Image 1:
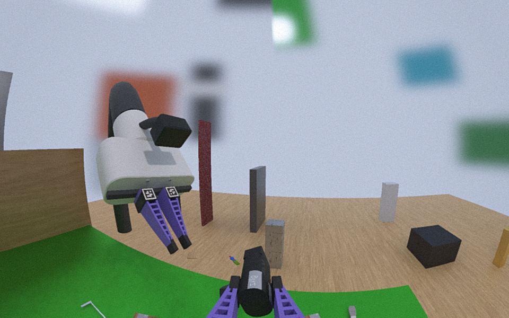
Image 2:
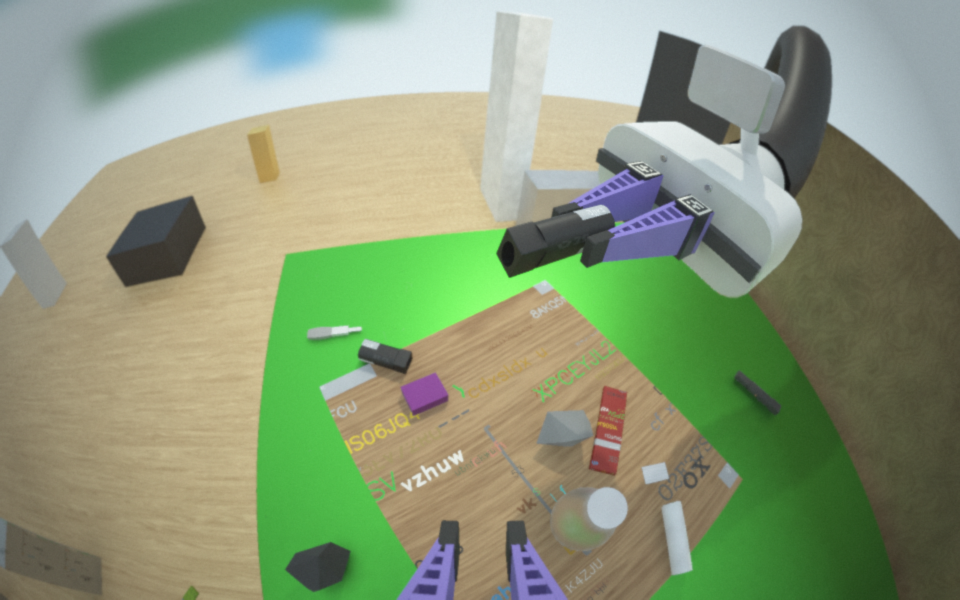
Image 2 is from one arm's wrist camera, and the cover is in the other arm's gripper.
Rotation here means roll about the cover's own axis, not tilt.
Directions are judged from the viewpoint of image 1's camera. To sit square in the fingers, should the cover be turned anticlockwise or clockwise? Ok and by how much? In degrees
20° clockwise

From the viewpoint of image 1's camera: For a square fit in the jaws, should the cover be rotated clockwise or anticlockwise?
Clockwise

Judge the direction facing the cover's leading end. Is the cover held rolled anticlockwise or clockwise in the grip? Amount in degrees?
20° clockwise

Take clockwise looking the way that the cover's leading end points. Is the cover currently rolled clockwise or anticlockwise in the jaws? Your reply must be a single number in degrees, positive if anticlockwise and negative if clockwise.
20

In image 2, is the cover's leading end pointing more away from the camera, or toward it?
Toward
